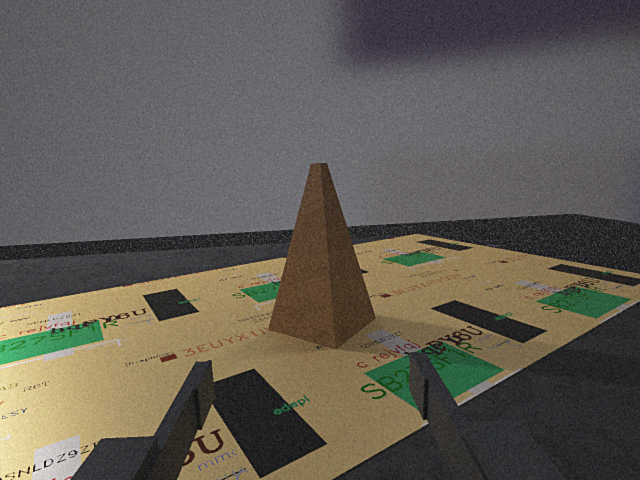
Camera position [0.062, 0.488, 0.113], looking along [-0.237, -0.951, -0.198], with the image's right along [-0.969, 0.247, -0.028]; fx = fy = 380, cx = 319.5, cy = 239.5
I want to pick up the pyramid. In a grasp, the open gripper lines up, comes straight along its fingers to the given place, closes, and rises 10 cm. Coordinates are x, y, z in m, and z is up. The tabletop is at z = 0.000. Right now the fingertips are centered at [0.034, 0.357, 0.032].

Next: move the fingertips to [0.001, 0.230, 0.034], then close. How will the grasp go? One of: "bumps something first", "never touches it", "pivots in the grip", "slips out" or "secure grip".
secure grip
